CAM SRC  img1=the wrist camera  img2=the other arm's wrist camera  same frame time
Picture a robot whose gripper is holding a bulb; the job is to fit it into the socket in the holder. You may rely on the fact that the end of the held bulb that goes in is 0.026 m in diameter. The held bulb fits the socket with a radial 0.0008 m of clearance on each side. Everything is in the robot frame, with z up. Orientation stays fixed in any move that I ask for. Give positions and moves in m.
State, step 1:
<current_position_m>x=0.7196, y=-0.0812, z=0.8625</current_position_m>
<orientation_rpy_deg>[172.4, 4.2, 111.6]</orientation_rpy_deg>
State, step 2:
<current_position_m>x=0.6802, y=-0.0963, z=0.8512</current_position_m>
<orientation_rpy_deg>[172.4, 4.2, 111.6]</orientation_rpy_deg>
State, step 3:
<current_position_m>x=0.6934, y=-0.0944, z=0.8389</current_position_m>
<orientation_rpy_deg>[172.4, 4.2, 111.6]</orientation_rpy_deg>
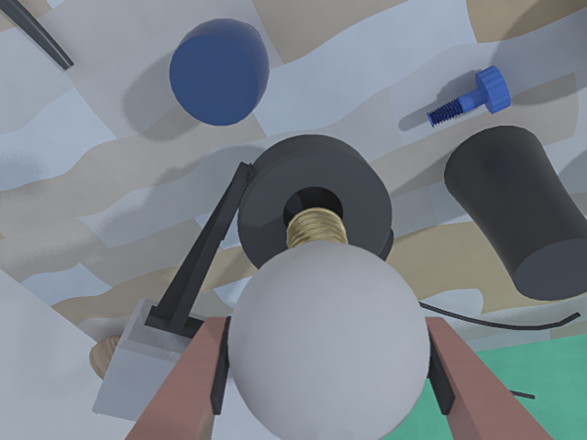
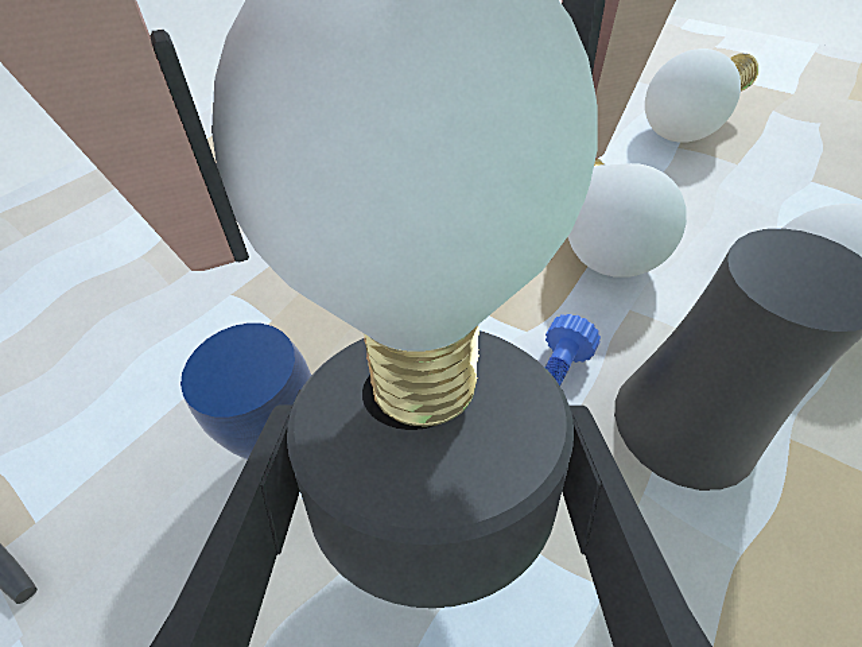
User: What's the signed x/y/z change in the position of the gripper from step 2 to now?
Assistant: x=0.0132, y=0.0019, z=-0.0123
